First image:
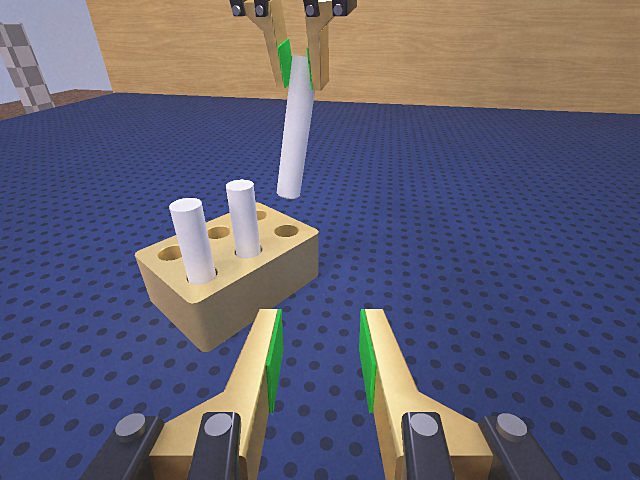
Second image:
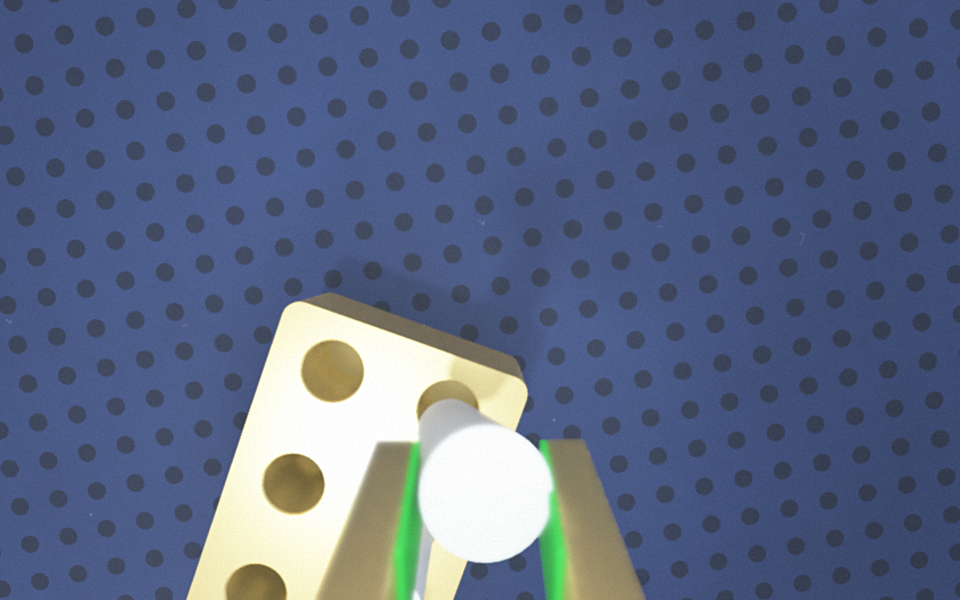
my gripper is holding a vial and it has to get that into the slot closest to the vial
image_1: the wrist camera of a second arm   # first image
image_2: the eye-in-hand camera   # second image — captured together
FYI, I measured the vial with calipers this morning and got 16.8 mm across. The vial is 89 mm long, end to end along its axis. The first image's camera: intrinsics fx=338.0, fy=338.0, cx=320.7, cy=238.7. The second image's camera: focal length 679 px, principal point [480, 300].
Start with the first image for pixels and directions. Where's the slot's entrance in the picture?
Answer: [286, 230]

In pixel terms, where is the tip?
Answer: [288, 195]

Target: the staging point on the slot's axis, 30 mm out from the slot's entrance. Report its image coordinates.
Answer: [284, 194]

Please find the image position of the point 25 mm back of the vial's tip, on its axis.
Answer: [292, 160]

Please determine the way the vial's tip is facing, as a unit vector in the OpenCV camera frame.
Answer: [-0.16, 0.90, 0.41]

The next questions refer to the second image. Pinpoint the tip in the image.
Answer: [449, 431]

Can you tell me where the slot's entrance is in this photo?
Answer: [447, 411]

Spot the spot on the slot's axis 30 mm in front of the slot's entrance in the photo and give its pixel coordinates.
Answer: [442, 440]

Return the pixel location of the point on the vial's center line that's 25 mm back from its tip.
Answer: [455, 441]

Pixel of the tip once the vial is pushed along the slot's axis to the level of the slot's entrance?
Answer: [454, 405]

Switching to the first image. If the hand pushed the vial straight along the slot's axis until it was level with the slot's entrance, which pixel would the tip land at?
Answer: [289, 229]

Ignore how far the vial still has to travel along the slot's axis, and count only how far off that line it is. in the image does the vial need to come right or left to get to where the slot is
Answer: left

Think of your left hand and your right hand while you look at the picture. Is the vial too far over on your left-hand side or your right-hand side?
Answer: It's too far over on the right-hand side.

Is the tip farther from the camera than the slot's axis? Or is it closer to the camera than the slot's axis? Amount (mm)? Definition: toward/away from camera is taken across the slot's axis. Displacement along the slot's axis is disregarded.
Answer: 0.8 mm farther

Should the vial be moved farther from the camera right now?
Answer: No

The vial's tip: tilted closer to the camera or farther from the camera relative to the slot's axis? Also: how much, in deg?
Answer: 7° closer

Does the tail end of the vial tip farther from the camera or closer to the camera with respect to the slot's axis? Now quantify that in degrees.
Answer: 7° farther

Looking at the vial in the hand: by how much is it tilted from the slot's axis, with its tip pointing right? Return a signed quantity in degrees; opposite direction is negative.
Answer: -10

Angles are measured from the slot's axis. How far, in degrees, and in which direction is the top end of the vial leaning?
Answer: 10° to the right

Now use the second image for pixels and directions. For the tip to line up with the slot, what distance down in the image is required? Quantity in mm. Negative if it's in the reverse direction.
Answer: 1.9

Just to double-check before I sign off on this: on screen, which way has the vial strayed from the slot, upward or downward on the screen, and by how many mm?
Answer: Upward, 1.9 mm

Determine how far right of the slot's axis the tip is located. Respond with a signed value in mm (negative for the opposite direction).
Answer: 1.9

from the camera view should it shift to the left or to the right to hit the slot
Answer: to the left
